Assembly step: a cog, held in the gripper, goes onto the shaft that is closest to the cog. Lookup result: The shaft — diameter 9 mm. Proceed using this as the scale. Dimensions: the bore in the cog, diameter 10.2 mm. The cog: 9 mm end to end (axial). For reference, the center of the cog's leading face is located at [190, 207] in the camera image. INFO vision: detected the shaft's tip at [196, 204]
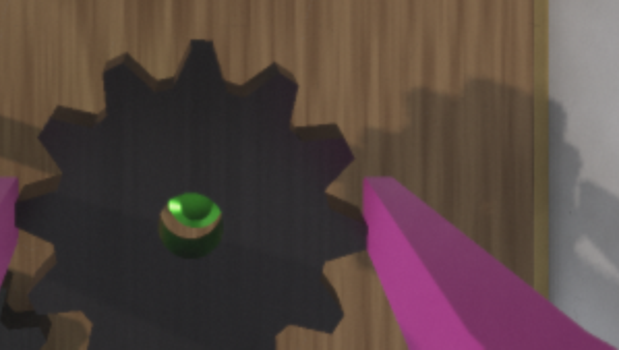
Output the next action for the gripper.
Shift the cog 0.9 mm right. Then slide it straight on.

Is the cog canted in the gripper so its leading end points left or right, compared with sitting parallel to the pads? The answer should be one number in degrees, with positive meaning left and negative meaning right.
0.0

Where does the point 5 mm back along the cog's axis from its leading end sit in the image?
[190, 217]

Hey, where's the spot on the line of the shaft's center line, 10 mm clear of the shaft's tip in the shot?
[196, 224]

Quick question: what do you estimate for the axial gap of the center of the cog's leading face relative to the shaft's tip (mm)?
2.3 mm

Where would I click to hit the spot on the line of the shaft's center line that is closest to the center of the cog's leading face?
[196, 208]

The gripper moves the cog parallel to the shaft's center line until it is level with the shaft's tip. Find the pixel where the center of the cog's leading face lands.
[190, 202]
